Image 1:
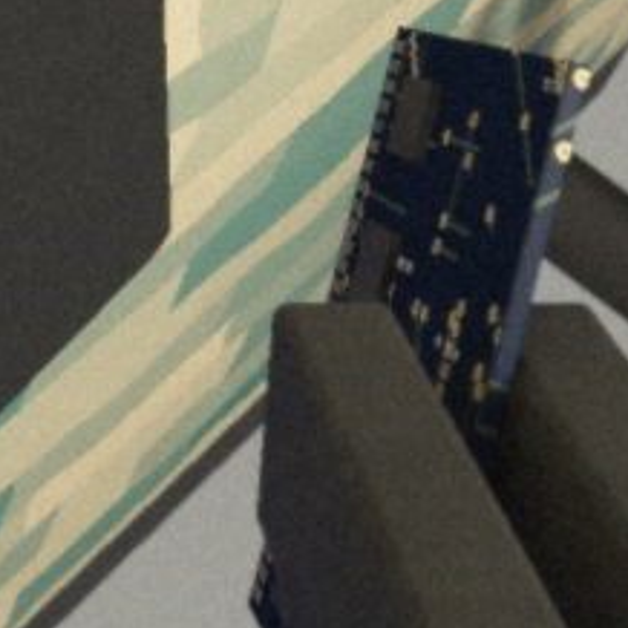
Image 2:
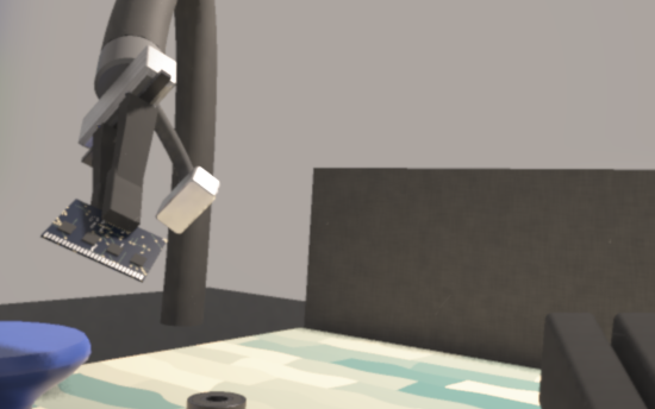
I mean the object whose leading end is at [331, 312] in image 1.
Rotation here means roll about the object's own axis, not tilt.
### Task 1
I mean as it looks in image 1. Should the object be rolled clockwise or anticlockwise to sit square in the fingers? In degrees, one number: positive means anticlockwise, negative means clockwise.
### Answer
+16
